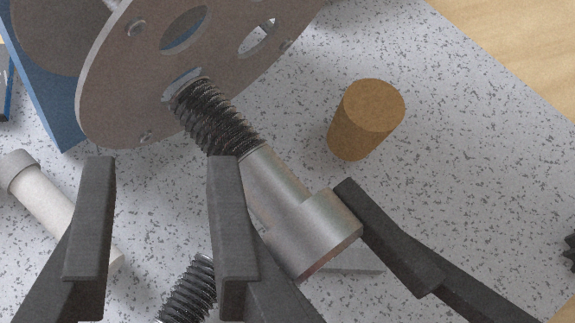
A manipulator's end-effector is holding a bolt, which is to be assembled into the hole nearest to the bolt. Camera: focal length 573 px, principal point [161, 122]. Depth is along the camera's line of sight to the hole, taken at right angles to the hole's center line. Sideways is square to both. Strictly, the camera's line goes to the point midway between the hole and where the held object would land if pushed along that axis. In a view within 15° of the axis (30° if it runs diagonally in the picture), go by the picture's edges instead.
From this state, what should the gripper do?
It's lined up and straight, so slide it straight in.
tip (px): [188, 92]
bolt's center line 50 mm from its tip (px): [276, 197]
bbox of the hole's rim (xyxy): [160, 66, 205, 106]
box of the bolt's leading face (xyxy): [168, 75, 207, 109]
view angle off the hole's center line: 68 degrees
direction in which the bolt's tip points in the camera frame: [-0.58, -0.73, 0.36]
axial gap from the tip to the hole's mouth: 3 mm
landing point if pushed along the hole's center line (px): [183, 87]
